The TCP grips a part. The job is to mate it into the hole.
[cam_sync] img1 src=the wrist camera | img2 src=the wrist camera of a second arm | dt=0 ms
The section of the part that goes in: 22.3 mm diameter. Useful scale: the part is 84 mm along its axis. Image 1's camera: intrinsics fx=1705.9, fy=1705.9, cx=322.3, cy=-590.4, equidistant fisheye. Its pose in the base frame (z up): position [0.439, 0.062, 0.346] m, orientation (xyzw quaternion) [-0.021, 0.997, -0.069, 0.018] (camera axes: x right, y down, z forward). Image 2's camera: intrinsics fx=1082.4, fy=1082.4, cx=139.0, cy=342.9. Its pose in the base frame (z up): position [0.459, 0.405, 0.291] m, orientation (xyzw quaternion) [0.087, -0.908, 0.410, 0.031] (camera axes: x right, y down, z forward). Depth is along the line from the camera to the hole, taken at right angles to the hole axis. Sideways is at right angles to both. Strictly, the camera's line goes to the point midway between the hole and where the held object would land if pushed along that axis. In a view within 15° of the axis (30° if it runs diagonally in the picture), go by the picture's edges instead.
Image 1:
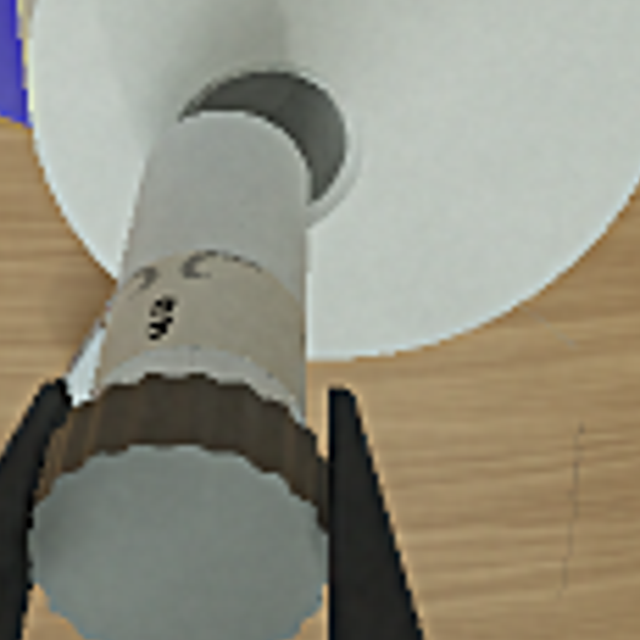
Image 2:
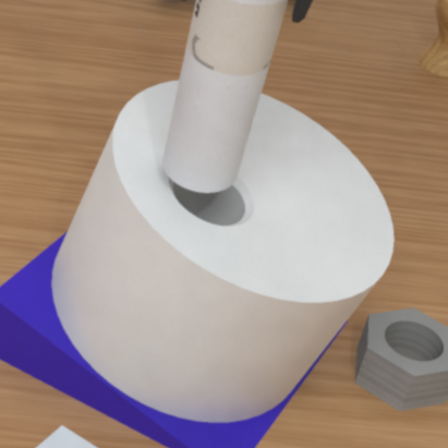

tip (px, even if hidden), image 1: [225, 180]
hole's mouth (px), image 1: [267, 152]
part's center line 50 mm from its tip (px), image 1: [201, 374]
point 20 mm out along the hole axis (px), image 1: [294, 212]
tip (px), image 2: [199, 168]
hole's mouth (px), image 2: [211, 192]
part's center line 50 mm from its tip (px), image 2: [236, 20]
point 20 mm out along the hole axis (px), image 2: [239, 142]
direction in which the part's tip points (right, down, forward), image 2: [-0.15, 0.63, 0.76]
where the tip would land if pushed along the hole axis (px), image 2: [190, 185]
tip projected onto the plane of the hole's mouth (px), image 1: [218, 160]

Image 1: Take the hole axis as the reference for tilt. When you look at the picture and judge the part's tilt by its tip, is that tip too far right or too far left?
The tip is too far right.

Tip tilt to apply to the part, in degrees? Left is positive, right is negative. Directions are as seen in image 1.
+12°

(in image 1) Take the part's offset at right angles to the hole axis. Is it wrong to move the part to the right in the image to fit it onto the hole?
No

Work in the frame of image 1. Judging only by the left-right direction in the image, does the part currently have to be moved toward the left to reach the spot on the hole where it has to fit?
No
